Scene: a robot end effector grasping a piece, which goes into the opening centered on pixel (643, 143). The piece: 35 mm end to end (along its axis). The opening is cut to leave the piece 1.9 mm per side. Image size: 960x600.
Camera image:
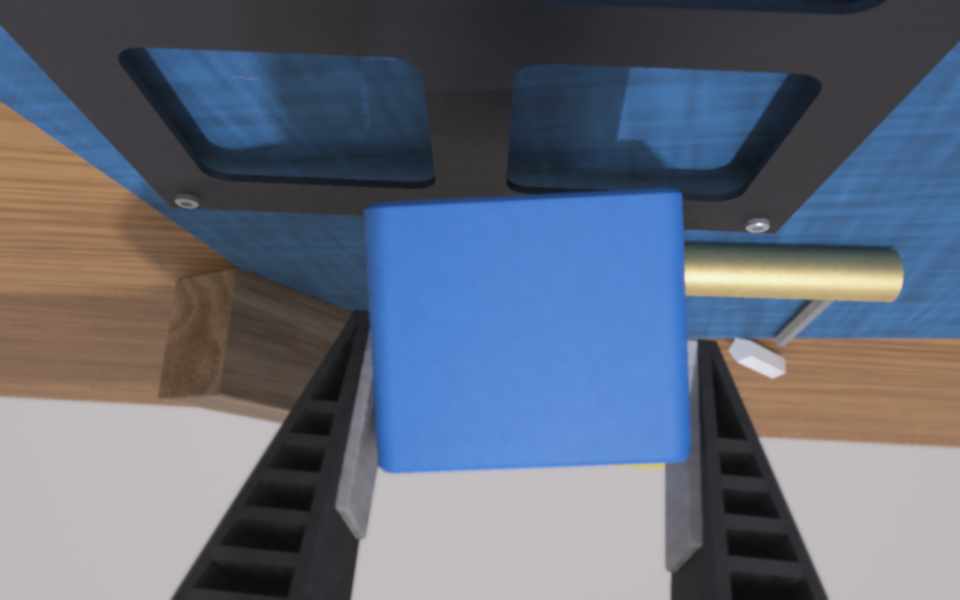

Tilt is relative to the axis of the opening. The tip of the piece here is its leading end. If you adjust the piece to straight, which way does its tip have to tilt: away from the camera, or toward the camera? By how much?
Away from the camera, 20 degrees
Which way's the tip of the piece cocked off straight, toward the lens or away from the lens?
Toward
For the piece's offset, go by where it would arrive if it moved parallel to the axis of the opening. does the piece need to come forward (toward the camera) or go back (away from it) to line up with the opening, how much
back, 12 mm
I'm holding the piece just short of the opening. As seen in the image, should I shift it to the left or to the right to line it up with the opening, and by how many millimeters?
To the right, 19 mm
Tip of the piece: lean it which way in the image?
Right
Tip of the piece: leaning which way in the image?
Left
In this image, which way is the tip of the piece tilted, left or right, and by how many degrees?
Left, 3 degrees
